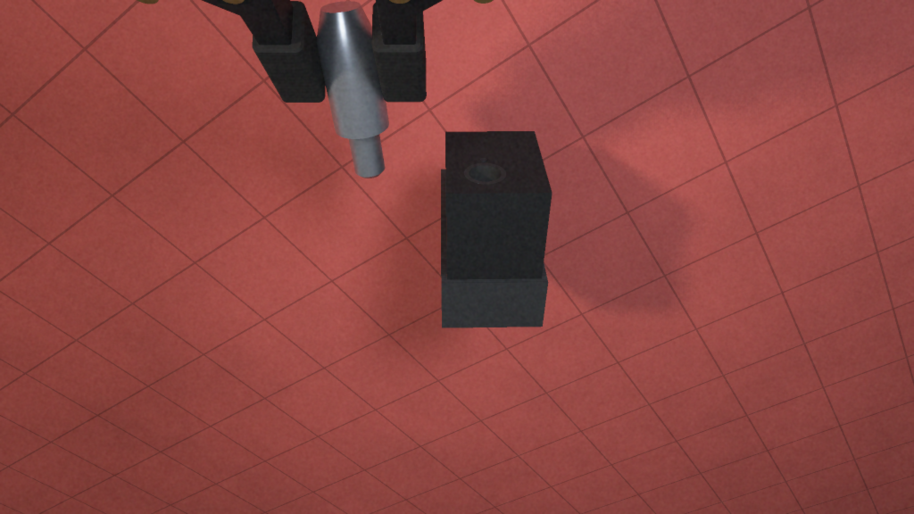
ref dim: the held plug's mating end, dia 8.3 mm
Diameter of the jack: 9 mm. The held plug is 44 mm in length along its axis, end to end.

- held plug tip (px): (370, 173)
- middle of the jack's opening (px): (485, 173)
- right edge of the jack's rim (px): (501, 173)
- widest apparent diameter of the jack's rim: 32 px
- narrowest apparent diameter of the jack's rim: 16 px
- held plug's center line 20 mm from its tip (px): (358, 104)
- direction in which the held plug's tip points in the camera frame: [0.07, 0.78, 0.62]
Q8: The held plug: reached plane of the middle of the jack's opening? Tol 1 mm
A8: yes
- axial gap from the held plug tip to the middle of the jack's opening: 0.4 mm
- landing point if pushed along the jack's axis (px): (370, 174)
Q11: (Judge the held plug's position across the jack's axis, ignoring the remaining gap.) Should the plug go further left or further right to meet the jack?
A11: right
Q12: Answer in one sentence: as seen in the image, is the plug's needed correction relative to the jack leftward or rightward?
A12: Its needed correction is rightward.
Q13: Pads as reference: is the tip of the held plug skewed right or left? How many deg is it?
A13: 4 degrees right
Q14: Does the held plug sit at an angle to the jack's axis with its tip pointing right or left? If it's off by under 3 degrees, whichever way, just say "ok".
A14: right
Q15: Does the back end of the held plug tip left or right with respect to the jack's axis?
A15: left
